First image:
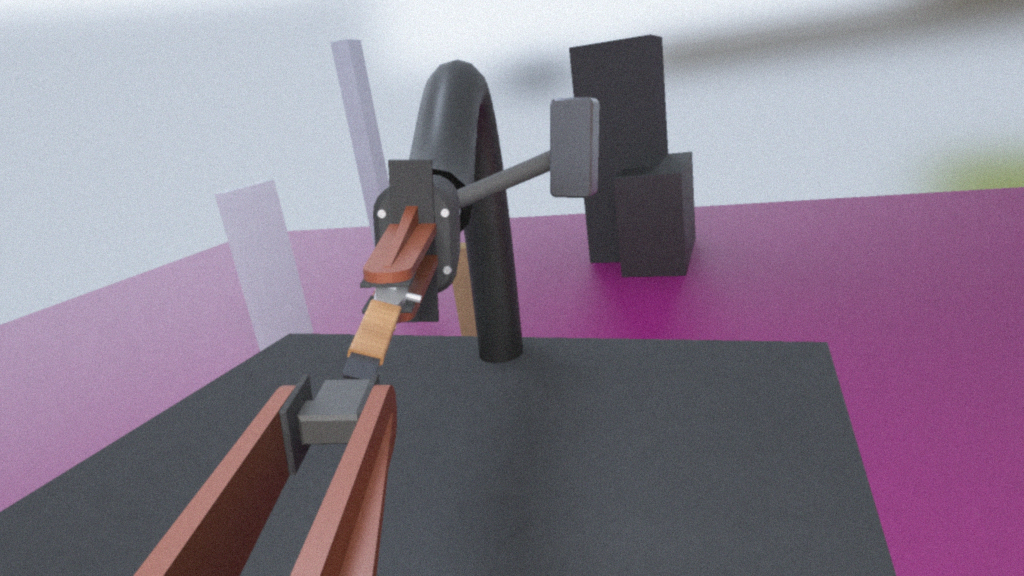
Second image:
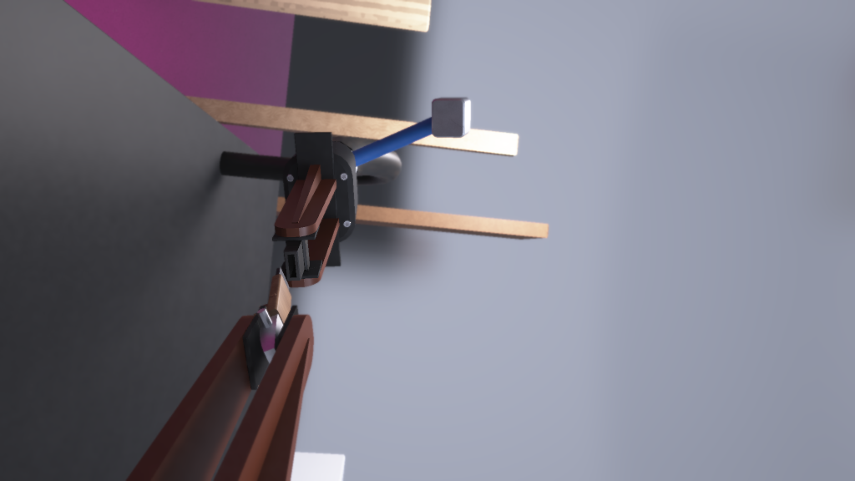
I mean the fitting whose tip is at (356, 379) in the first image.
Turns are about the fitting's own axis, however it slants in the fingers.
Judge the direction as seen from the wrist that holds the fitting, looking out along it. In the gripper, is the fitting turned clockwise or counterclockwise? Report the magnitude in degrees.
17° counterclockwise
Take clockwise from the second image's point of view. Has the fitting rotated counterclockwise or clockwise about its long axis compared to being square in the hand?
counterclockwise
